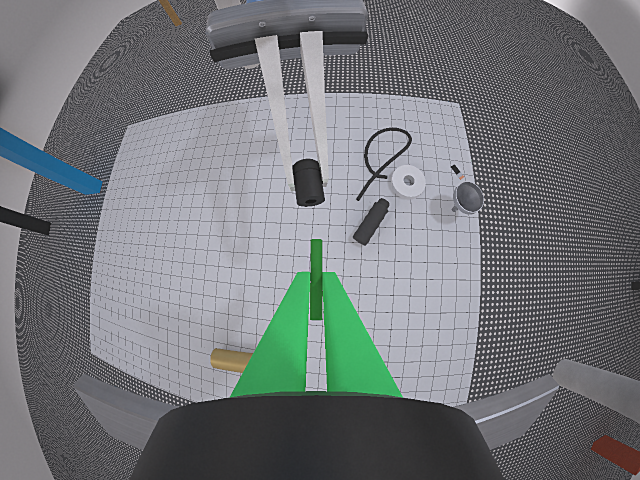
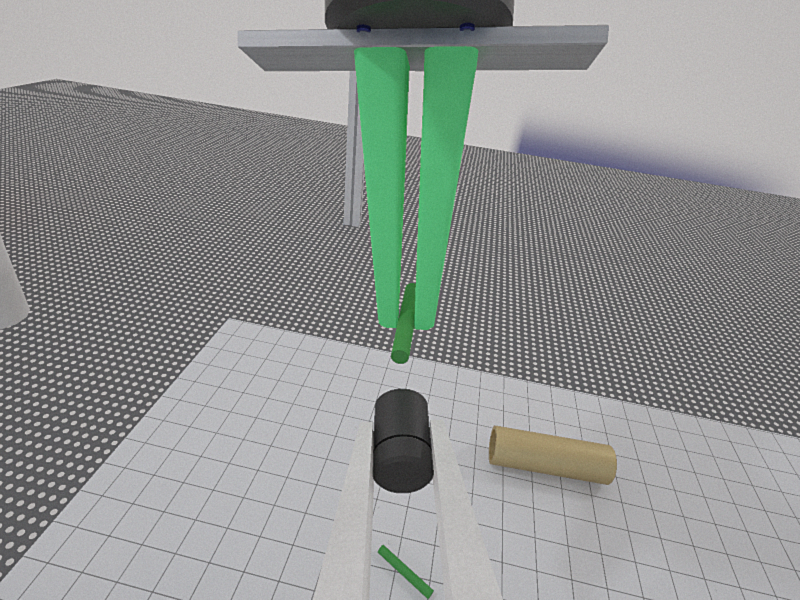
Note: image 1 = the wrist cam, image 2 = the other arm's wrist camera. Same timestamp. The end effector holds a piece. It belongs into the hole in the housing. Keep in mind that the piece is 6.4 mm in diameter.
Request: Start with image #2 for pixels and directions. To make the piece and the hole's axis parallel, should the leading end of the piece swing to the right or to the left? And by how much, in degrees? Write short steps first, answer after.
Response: Leading end at (399, 357)
30 mm back along its center line: (409, 306)
If it were straight, that would be at (398, 305)
The difference has a component of 11.1 px to the right
At about 2.53 px/mm, that's 11.1 / 2.53 = 4.4 mm
Its tail end leans asin(4.4 / 30) = 8° that way, so its leading end points to the left
Final answer: right, 8°
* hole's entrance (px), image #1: (310, 201)
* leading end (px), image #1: (316, 239)
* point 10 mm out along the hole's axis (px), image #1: (313, 218)
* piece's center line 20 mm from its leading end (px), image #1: (316, 277)
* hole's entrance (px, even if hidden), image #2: (401, 407)
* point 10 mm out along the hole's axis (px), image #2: (400, 383)
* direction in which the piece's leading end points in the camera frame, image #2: [-0.12, 0.56, -0.82]
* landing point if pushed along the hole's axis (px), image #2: (401, 407)
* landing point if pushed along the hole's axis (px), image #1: (310, 201)
